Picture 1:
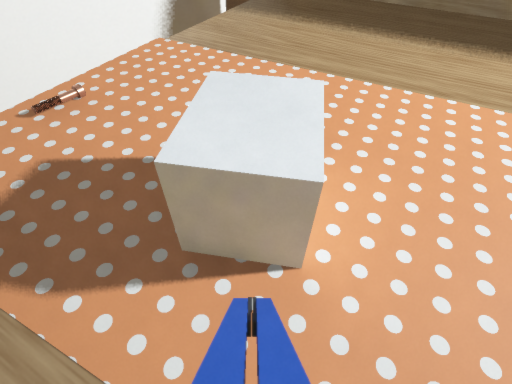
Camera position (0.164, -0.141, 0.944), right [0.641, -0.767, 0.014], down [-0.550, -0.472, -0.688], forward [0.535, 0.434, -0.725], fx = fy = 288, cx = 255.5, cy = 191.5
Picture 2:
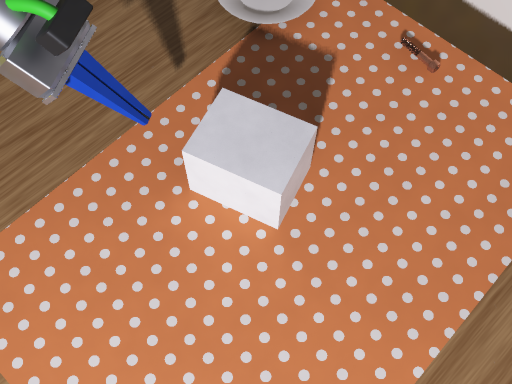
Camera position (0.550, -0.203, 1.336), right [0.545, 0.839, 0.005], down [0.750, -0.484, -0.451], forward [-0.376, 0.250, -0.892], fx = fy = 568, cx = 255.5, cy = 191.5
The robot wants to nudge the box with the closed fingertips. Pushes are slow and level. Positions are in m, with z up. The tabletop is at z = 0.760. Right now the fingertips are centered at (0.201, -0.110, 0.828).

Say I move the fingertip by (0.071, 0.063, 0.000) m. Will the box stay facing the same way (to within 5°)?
Yes.
